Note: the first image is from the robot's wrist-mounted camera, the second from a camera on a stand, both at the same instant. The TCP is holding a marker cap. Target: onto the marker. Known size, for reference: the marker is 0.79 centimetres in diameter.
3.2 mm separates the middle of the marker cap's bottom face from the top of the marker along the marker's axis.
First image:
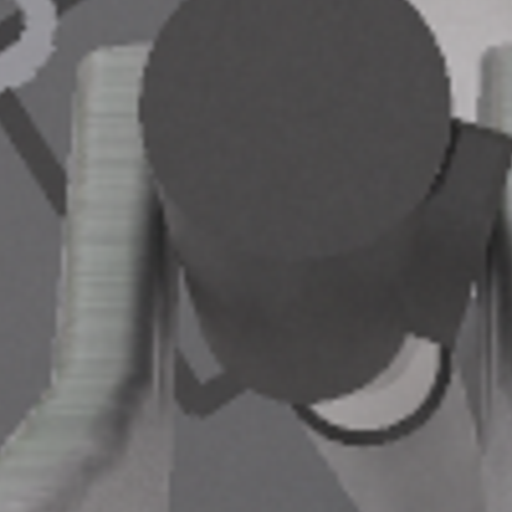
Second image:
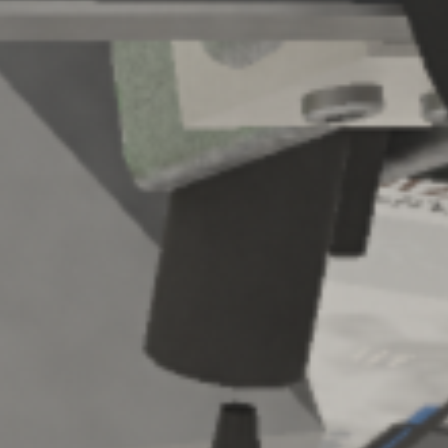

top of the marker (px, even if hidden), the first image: [341, 306]
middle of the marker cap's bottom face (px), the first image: [305, 294]
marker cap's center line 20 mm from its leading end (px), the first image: [301, 216]
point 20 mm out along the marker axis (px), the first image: [299, 210]
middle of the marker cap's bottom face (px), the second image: [223, 364]
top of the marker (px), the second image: [238, 407]
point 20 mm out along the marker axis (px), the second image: [259, 109]
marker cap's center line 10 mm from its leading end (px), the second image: [250, 216]
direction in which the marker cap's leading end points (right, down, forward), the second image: [-0.12, 0.94, 0.32]
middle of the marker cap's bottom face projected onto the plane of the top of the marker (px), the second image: [220, 410]
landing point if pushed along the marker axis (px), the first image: [311, 307]

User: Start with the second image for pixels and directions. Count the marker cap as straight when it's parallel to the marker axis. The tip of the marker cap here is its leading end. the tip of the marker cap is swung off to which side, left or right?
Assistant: left

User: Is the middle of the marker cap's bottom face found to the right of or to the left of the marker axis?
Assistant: left

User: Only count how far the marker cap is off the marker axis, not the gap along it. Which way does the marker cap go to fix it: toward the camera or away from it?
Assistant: Away from the camera, 0.9 mm.

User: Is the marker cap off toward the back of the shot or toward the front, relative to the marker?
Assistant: Toward the front
